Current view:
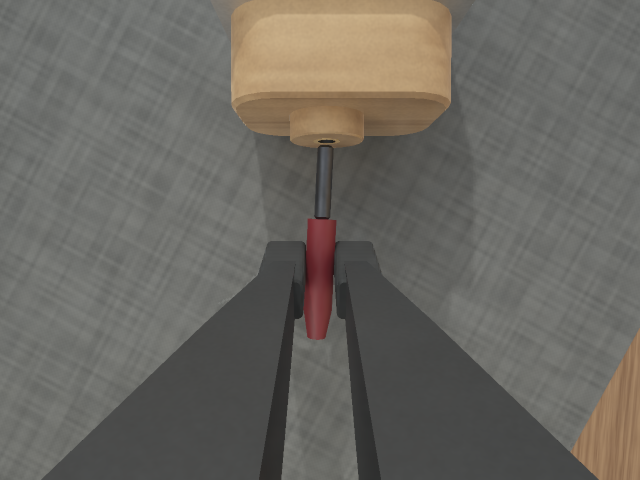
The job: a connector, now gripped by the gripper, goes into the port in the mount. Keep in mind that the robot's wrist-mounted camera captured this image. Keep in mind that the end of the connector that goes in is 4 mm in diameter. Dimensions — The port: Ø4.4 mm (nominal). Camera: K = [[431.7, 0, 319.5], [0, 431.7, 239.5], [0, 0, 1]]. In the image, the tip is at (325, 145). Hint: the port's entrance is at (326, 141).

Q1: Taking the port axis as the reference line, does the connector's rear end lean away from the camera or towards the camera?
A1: Away
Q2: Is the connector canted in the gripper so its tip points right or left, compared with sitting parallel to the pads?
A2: Right
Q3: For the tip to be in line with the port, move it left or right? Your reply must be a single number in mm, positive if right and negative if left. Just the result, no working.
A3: 0.2
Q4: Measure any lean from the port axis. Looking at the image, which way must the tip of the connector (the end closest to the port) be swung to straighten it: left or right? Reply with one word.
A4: left
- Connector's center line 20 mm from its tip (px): (321, 227)
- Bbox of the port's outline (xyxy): [317, 139, 335, 143]
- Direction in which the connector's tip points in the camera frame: [0.05, -1.00, -0.06]
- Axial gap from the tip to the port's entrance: 1.2 mm
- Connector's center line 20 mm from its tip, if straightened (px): (325, 227)
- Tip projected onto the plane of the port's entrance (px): (325, 140)
